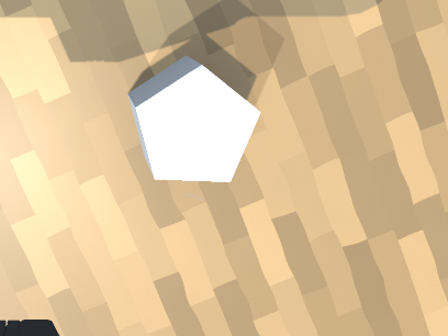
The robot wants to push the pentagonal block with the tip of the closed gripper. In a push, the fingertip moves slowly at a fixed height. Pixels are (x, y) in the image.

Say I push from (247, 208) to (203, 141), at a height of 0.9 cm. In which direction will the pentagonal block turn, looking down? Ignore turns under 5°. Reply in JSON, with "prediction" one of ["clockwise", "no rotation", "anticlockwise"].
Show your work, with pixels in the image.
In the image, it goes mostly up.
The center of mass is at (188, 121).
The push's line passes through the center of mass.
Pushing up, through the center of mass, slides it with almost no turn.
Answer: {"prediction": "no rotation"}
